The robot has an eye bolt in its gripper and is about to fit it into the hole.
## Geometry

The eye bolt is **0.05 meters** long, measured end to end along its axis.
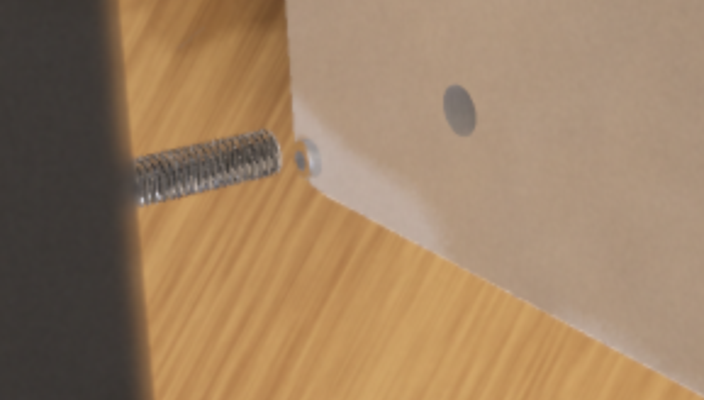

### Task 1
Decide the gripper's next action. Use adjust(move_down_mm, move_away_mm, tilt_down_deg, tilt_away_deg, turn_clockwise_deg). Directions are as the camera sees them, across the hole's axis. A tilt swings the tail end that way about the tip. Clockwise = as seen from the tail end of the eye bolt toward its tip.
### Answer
adjust(0.1, -0.1, 0, 0, 0)
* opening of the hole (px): (459, 110)
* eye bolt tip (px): (269, 151)
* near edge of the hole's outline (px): (474, 107)
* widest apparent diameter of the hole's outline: 54 px
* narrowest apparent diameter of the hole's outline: 31 px
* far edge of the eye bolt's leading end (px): (259, 154)
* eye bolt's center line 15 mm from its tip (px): (155, 178)
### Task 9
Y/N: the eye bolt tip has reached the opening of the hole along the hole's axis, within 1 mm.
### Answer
no
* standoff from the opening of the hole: 26.5 mm
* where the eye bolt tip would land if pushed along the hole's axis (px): (458, 109)
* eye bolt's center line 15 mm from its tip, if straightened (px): (155, 177)
